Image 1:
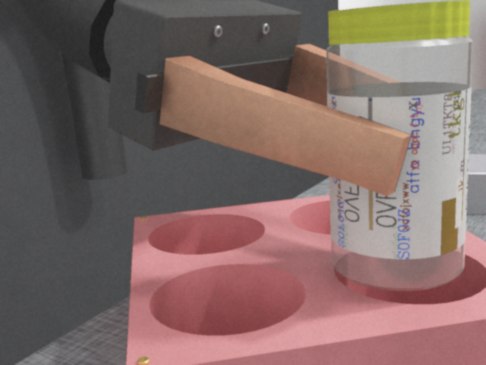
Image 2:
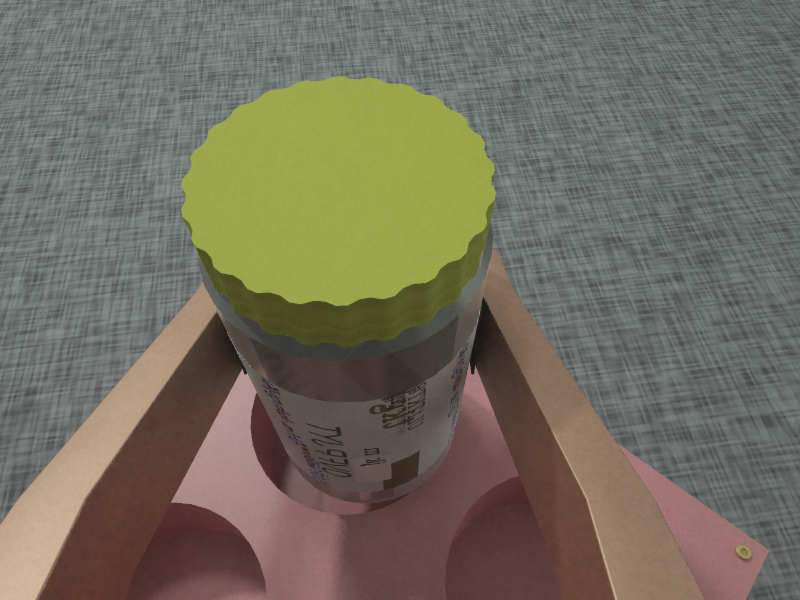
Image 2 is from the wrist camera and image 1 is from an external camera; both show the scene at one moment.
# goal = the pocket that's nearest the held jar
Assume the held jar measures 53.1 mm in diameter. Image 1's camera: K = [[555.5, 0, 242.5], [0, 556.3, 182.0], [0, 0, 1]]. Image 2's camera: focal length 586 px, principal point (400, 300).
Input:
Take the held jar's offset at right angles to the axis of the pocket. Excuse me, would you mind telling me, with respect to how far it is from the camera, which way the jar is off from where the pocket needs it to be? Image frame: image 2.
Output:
Too near the camera
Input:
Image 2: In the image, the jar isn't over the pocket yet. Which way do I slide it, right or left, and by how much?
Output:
Left, 5 mm
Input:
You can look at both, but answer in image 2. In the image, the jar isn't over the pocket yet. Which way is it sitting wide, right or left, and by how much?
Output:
Right, 5 mm
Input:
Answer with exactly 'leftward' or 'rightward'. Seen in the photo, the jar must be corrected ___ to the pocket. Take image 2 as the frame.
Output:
leftward
